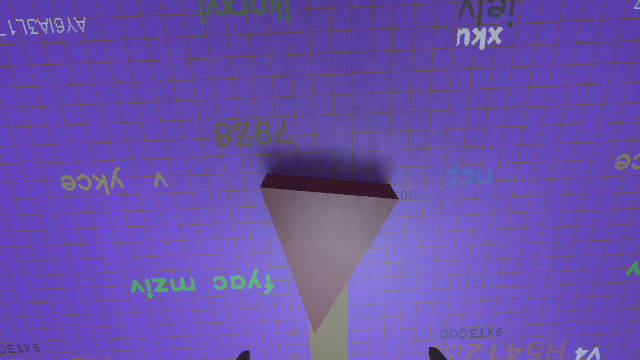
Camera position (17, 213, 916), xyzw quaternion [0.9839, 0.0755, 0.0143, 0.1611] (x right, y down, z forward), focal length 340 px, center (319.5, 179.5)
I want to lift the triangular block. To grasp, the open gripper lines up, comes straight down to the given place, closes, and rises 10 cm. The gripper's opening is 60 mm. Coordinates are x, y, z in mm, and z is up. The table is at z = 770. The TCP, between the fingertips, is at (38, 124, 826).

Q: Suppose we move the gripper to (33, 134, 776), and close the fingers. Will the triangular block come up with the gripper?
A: Yes.
